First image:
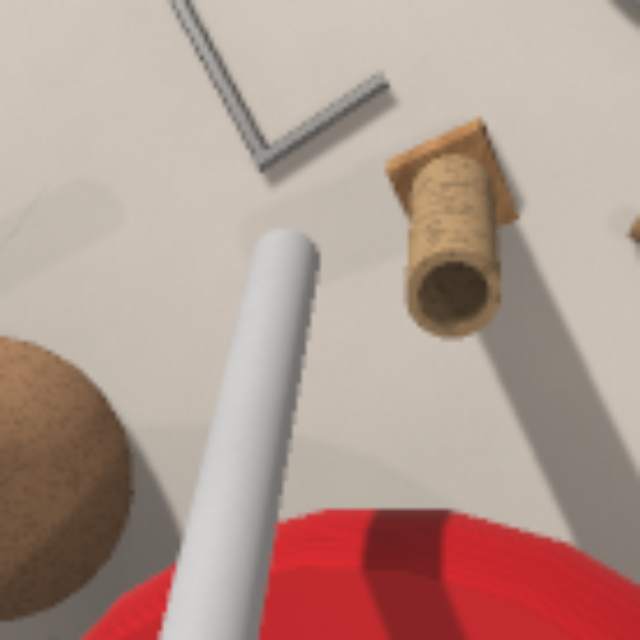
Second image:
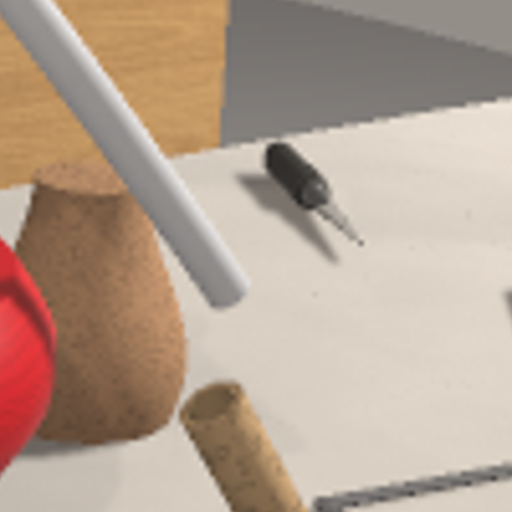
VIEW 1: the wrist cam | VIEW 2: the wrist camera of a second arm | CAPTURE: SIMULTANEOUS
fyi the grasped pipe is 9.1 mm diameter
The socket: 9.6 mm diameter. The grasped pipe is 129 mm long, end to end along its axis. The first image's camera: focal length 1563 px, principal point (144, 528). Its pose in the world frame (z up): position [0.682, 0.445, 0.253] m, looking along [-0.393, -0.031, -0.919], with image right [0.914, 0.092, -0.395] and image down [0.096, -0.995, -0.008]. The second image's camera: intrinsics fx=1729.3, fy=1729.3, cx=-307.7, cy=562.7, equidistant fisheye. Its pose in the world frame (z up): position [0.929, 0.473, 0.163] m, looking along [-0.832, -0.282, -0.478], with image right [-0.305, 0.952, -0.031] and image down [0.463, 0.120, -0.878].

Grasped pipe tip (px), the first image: (286, 260)
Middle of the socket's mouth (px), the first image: (453, 294)
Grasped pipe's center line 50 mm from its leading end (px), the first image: (243, 469)
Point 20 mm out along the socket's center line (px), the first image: (453, 355)
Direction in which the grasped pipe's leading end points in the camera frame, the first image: [0.16, -0.58, 0.80]
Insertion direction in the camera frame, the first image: [0.16, -0.50, 0.85]
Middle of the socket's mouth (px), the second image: (211, 404)
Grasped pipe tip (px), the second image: (230, 294)
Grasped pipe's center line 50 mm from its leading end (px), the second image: (86, 90)
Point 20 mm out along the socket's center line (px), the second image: (164, 321)
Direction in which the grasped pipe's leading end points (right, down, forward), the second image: [0.63, 0.66, 0.40]
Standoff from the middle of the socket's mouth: 7.2 mm
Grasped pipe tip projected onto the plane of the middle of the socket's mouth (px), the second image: (245, 323)
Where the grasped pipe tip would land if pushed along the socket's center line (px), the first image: (290, 241)
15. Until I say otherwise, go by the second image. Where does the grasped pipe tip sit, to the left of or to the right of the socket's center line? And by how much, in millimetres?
Right, 13.2 mm
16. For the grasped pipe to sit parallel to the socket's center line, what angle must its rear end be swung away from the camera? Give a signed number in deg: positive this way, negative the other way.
-2
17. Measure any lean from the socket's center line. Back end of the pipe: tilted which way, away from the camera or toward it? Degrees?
Away from the camera, 2°
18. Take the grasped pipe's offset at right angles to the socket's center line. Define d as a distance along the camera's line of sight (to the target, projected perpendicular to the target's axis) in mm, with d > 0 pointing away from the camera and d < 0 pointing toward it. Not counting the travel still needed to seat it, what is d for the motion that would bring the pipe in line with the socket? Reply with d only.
-19.4
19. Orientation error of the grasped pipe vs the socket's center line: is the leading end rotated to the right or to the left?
Right
